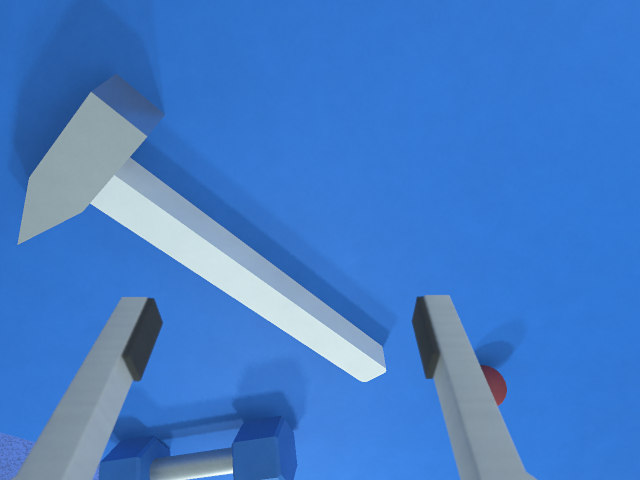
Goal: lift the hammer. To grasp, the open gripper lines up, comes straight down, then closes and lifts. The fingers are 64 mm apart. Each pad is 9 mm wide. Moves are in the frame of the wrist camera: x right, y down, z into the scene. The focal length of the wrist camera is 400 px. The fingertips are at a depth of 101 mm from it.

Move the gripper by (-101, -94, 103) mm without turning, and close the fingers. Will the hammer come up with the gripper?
No.

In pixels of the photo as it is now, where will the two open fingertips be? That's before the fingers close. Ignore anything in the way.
(41, 88) and (167, 88)

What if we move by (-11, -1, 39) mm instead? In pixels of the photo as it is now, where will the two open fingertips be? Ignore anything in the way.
(173, 288) and (357, 287)

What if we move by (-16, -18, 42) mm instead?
(162, 239) and (342, 238)

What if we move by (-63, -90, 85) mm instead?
(96, 84) and (234, 84)
